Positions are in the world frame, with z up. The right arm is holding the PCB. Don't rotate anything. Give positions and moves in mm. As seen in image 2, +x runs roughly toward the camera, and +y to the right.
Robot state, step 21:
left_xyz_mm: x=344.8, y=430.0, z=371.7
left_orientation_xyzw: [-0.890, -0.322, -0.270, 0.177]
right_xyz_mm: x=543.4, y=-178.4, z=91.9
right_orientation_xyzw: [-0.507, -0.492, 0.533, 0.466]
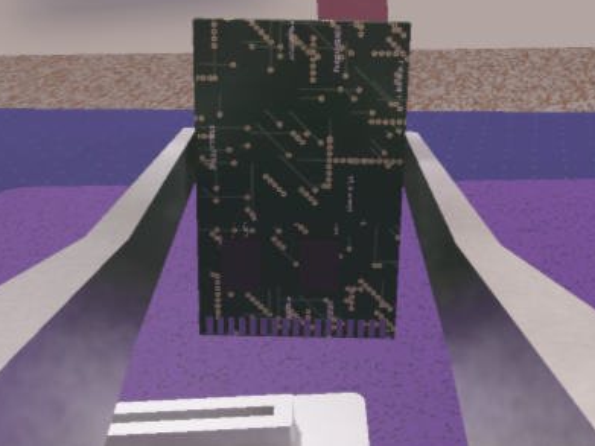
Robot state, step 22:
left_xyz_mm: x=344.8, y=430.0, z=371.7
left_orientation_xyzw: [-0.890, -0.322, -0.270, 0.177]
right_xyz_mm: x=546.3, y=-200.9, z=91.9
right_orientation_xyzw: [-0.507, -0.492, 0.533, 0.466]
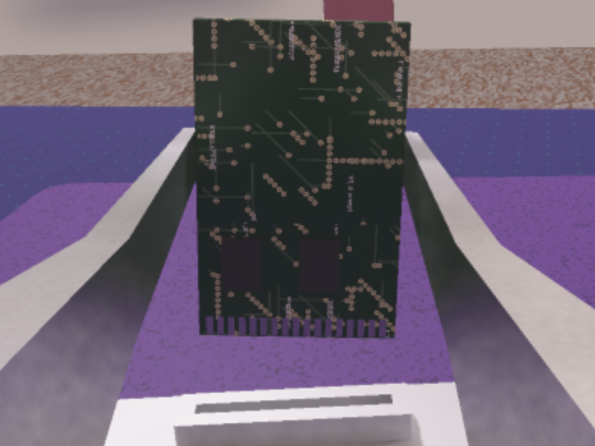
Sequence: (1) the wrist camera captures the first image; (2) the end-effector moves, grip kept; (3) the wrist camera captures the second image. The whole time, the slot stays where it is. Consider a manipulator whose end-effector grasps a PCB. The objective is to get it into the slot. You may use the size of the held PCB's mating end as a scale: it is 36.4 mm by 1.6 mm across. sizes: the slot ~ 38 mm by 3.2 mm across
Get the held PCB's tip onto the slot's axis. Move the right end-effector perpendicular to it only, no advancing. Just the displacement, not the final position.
x=-0.3, y=-1.8, z=0.0
